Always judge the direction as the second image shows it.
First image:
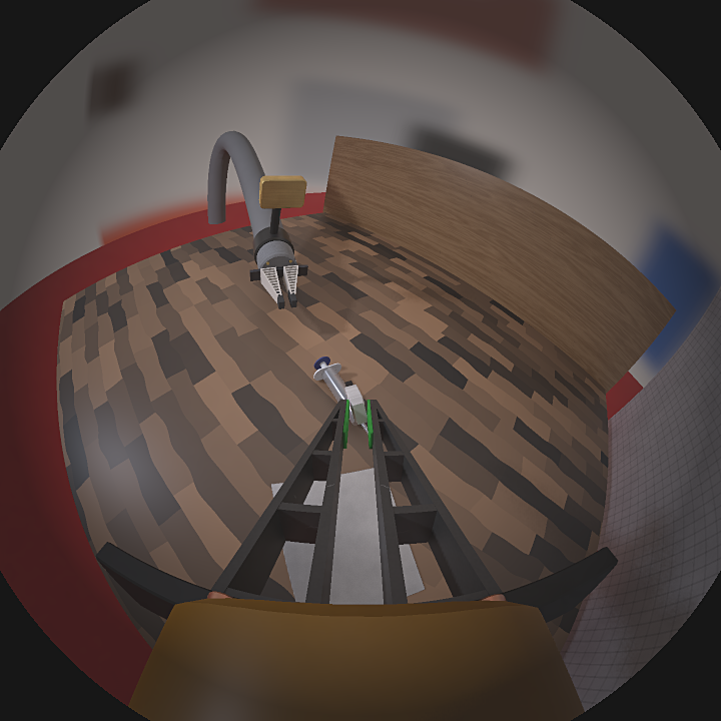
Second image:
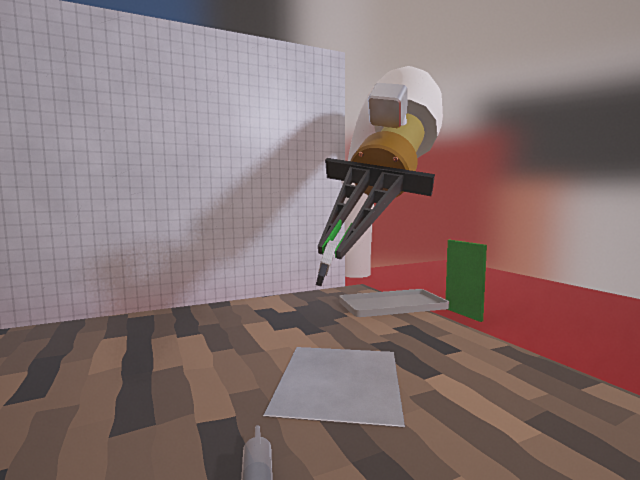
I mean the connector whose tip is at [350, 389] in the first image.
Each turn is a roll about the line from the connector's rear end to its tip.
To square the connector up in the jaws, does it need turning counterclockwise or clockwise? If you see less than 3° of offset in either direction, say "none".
Counterclockwise
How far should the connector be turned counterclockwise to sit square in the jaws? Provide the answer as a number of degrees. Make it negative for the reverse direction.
14
